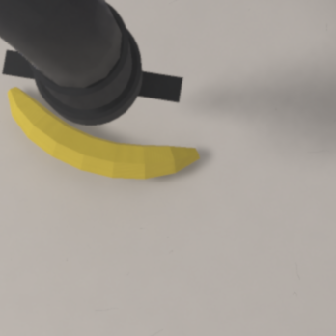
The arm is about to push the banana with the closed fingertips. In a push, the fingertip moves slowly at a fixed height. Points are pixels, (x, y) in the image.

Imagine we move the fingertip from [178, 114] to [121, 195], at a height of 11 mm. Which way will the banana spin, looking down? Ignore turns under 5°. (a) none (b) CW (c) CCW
b
